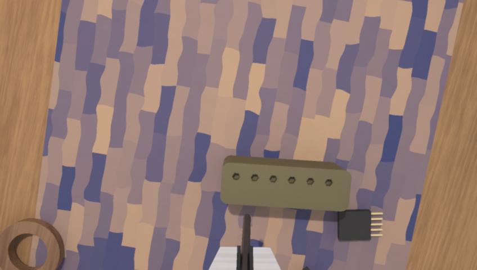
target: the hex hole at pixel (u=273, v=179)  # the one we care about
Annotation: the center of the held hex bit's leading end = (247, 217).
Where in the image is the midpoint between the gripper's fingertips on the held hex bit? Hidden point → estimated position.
(245, 254)
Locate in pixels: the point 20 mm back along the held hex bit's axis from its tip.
(246, 236)
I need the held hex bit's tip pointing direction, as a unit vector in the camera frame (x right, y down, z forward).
[0.04, -0.17, 0.98]
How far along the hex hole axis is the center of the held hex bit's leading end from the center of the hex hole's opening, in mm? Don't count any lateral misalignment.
Unclear from nearly end-on: roughly 34 to 56 mm. A side view would settle it.
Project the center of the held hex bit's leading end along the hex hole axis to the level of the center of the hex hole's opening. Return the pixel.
(245, 196)
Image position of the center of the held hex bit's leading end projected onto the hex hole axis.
(281, 196)
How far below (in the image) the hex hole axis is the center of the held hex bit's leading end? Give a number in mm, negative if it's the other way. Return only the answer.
10
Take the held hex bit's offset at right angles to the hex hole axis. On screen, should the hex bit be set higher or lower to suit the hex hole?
higher
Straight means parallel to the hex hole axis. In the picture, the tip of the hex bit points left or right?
right
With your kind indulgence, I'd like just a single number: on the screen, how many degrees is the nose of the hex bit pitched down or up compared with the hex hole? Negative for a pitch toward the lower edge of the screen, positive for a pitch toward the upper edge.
+5°
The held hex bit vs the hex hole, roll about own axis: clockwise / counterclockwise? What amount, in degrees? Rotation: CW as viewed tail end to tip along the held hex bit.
Can't tell exactly from this view: probably between 21 degrees clockwise and 18 degrees counterclockwise. I'd look again from closer, or from another side.
